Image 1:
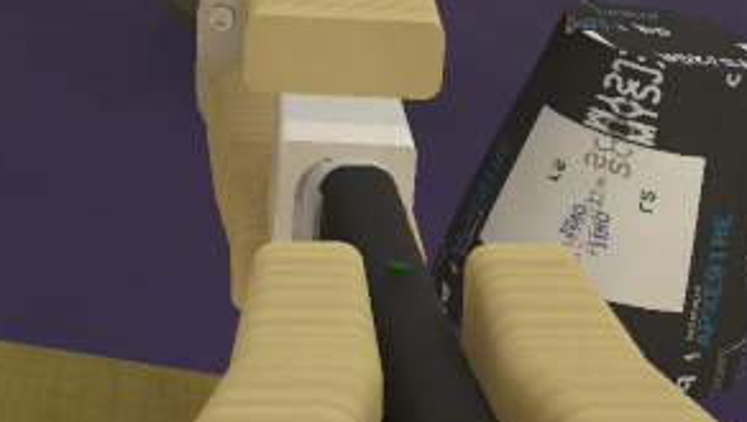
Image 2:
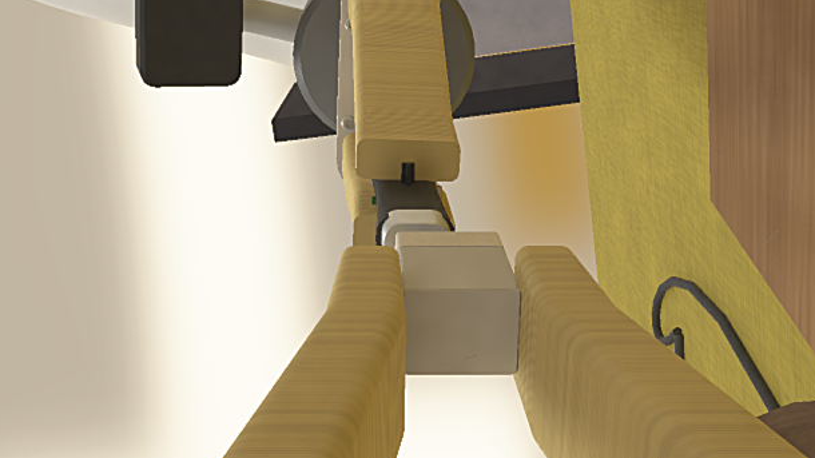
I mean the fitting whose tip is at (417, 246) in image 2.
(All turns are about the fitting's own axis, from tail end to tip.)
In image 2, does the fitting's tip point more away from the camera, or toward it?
toward
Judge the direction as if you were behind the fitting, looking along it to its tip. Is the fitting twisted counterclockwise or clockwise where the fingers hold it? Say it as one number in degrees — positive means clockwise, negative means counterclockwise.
+1.7
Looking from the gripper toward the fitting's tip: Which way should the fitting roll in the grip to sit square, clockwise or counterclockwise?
counterclockwise
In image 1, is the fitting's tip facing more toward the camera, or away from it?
away
